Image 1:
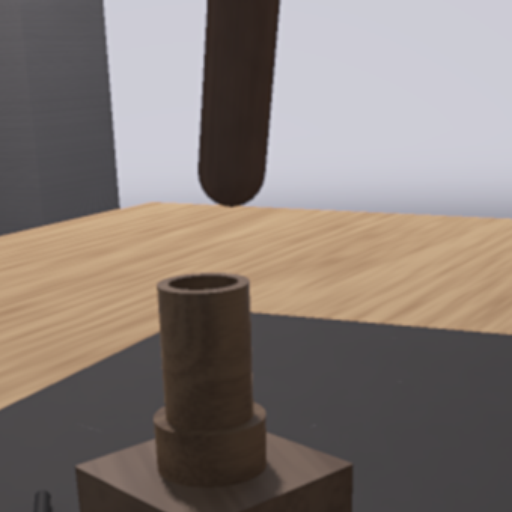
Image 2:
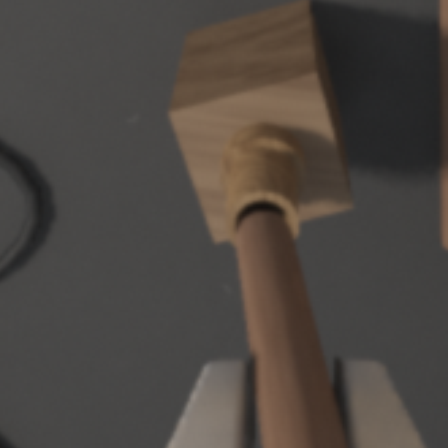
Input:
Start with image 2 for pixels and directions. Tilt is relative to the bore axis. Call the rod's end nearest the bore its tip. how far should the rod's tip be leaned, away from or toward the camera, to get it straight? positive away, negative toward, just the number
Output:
-5°
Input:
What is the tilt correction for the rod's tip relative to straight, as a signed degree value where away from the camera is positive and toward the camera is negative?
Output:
-5°
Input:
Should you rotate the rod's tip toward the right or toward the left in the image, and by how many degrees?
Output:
Toward the right, 5°
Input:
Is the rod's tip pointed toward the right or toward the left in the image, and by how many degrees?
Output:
Toward the left, 5°
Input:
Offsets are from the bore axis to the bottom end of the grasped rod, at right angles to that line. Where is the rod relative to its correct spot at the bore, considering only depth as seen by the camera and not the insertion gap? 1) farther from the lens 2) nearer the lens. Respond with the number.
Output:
2
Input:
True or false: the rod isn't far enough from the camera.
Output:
True
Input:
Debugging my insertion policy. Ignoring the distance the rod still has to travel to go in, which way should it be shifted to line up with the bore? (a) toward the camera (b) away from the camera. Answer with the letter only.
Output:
b
